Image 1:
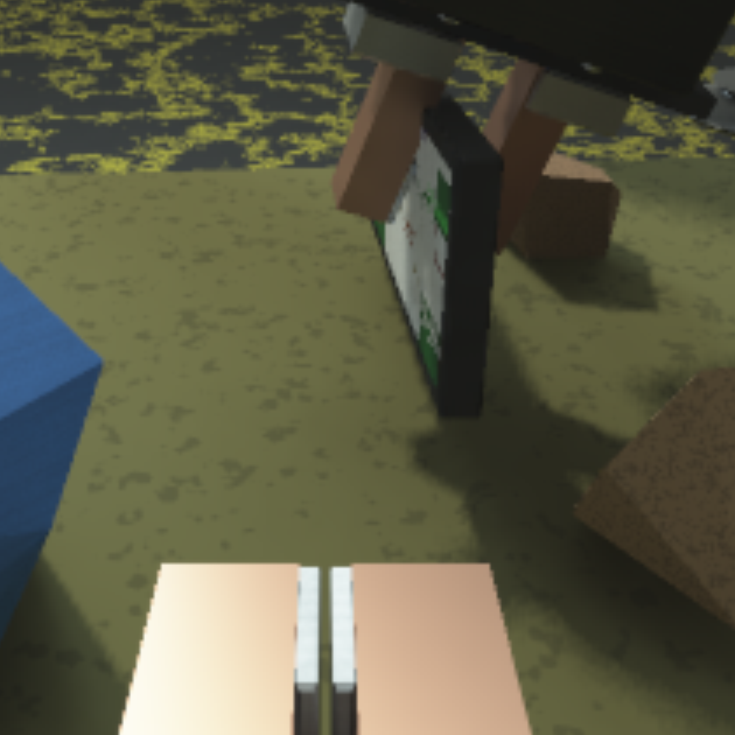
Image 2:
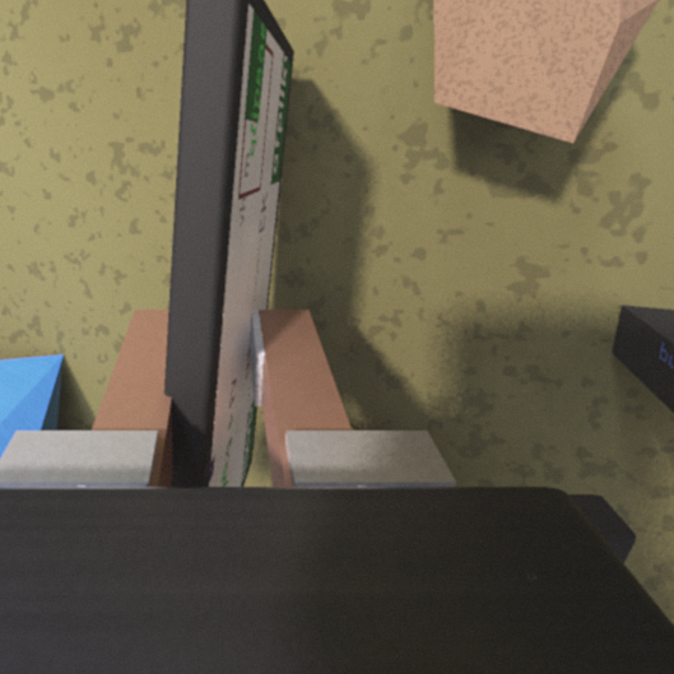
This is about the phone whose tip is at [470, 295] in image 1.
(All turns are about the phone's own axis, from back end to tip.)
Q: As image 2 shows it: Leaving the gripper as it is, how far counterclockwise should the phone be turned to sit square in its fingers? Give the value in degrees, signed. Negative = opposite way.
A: 18

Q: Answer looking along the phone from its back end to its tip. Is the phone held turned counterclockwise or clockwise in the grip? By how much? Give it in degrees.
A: Clockwise, 18°

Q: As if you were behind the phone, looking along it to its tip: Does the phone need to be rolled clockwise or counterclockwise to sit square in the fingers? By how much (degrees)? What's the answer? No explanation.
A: Counterclockwise, 18°

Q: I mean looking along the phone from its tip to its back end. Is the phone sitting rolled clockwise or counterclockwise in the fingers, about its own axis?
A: Counterclockwise
